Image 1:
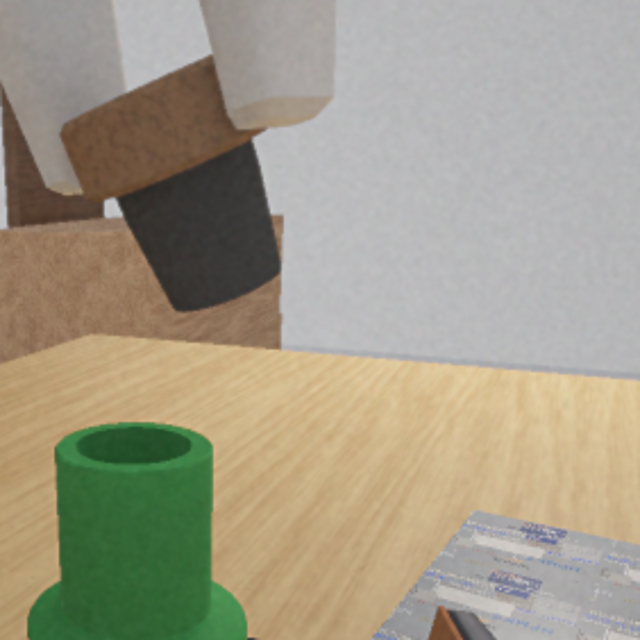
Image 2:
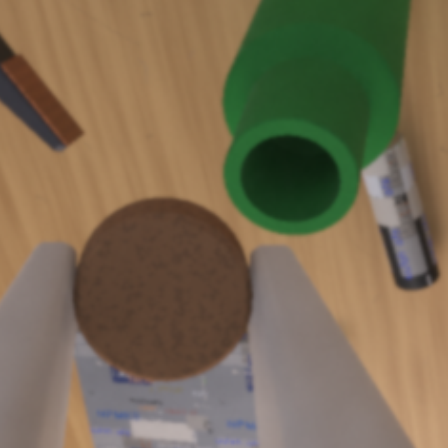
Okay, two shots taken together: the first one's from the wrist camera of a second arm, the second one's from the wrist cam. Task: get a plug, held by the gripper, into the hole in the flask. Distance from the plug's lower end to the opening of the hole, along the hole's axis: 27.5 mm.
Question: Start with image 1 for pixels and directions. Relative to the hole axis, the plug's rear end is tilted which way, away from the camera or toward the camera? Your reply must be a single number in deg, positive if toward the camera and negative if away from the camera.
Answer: +5
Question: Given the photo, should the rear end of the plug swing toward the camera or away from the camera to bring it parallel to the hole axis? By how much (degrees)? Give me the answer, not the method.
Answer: 5° away
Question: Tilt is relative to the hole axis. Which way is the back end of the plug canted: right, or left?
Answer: It's canted left.
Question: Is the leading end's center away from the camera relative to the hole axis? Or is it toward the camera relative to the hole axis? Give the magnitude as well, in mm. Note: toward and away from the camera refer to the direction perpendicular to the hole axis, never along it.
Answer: 12.1 mm toward
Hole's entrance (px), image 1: [133, 444]
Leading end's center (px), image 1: [226, 287]
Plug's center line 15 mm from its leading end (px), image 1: [188, 186]
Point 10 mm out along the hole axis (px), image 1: [132, 386]
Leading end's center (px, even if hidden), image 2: [163, 243]
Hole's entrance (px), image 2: [289, 179]
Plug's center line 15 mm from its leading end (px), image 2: [163, 271]
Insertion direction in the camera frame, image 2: [0.25, -0.55, 0.79]
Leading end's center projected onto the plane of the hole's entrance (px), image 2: [195, 167]
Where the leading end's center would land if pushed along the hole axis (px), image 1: [223, 470]
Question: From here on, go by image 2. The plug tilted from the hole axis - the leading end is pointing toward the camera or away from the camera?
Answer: Away
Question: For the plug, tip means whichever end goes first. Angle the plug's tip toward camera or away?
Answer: toward
